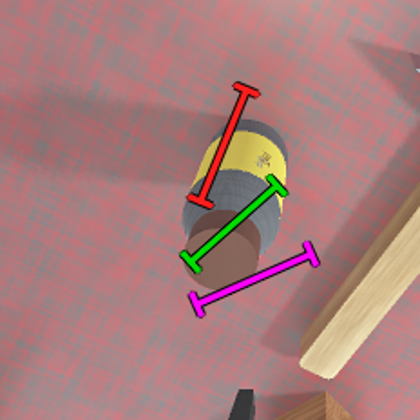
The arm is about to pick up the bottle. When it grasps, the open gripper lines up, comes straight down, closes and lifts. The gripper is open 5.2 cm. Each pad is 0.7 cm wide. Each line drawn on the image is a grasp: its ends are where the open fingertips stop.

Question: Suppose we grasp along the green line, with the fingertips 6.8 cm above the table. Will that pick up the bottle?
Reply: Yes.
